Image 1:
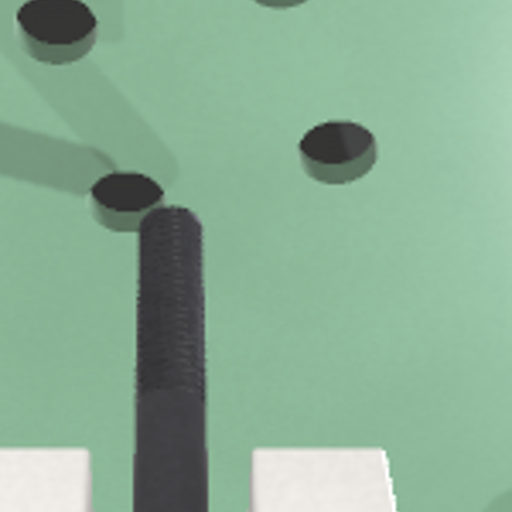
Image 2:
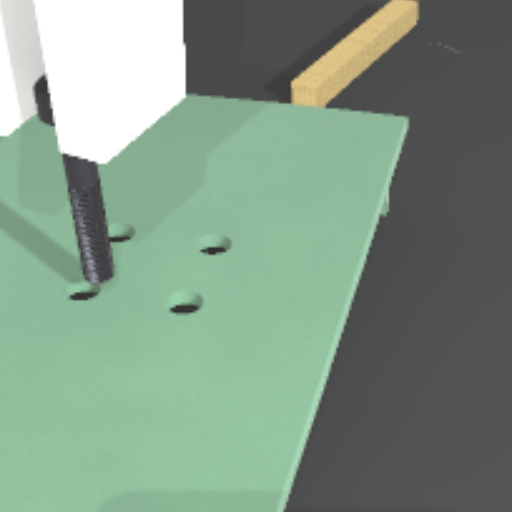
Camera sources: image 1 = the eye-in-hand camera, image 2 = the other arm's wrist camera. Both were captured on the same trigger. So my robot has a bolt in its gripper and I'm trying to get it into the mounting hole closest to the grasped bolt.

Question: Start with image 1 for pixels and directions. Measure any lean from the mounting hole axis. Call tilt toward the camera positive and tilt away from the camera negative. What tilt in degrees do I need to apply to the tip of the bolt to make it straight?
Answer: -4°
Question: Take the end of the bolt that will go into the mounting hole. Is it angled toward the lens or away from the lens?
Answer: Toward the lens
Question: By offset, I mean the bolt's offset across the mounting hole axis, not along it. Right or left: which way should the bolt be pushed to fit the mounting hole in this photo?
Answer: It should be pushed to the left.
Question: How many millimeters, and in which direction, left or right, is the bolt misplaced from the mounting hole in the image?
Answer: 4 mm, right
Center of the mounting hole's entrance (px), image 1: (126, 202)
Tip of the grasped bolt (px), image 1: (170, 227)
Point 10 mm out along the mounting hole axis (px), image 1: (124, 274)
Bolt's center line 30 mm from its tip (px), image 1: (170, 501)
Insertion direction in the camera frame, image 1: [0.00, -0.57, 0.82]
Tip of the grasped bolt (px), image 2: (99, 275)
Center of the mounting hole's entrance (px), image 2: (82, 289)
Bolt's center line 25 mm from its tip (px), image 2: (80, 162)
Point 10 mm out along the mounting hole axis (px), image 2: (76, 244)
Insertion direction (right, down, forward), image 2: [0.03, 0.73, 0.68]
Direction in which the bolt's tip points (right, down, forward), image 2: [0.07, 0.69, 0.72]
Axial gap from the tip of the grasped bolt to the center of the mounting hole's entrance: 4 mm
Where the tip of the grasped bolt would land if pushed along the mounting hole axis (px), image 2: (101, 293)
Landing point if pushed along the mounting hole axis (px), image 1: (170, 197)
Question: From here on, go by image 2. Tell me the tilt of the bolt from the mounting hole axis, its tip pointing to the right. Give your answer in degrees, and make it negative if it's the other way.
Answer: 3
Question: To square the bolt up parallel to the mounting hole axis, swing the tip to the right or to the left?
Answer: Left
